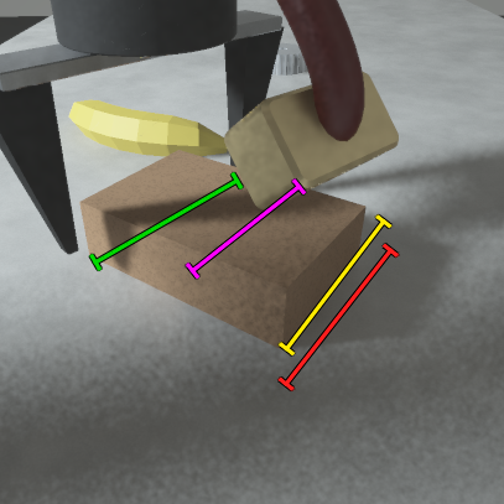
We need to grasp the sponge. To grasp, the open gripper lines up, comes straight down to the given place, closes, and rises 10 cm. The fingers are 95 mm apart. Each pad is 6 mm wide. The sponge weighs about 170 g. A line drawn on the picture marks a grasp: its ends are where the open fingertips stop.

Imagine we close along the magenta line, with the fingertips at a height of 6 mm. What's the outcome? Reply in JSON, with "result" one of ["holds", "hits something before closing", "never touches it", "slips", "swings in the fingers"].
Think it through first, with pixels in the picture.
Open fingertips: [192, 270] and [299, 186]
Way in: a finger hits the sponge at [194, 227].
Answer: {"result": "hits something before closing"}
